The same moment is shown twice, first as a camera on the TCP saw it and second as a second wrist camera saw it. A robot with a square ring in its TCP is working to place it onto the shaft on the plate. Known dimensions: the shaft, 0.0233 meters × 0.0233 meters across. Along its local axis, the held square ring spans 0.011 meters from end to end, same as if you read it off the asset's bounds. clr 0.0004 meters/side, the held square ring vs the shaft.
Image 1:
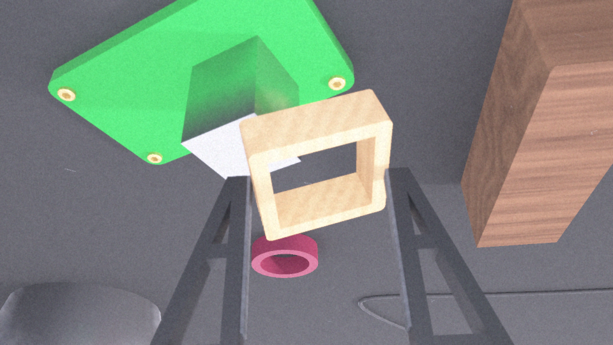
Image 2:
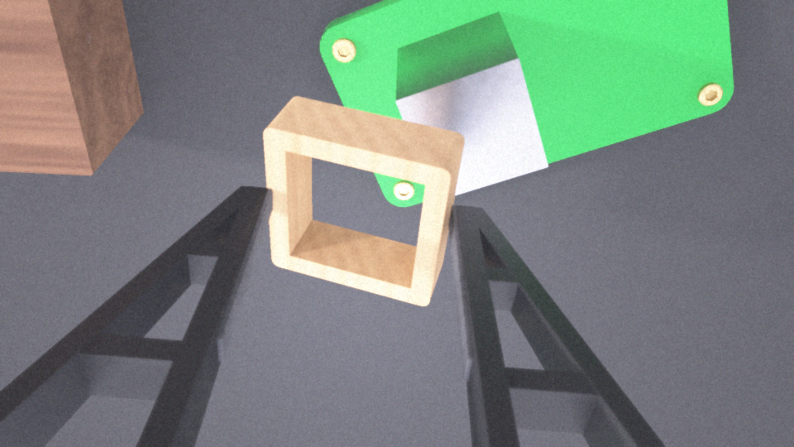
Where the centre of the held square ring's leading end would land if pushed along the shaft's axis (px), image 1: [309, 128]
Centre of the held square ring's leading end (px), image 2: [371, 186]
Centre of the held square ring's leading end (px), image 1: [310, 152]
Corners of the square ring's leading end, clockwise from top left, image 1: [237, 120], [373, 87], [368, 177], [257, 207]
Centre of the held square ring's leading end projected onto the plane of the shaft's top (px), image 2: [373, 166]
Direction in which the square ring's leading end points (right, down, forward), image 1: [-0.27, -0.71, 0.65]
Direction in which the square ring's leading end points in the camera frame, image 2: [0.29, -0.61, 0.74]

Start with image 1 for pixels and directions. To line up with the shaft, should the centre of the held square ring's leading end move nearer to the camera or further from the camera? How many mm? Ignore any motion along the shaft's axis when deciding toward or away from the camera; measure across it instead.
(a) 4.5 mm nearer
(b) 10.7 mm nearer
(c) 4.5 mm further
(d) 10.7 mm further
d

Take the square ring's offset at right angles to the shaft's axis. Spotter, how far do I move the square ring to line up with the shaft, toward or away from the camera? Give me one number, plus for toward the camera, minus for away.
-10.7 mm
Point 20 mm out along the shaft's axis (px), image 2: [484, 189]
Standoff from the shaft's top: 7.8 mm
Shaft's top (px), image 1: [242, 152]

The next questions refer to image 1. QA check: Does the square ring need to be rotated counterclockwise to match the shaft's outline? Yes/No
Yes

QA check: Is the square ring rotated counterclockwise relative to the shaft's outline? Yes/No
No
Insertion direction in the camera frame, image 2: [0.02, -0.57, 0.82]
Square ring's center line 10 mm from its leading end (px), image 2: [354, 218]
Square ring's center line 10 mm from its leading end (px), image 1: [322, 181]
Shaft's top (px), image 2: [474, 134]

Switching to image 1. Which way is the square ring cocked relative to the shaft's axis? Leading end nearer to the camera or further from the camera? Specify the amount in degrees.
Further, 8°

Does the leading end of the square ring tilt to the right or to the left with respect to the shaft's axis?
Left

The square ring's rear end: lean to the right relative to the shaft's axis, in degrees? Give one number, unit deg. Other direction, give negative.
14
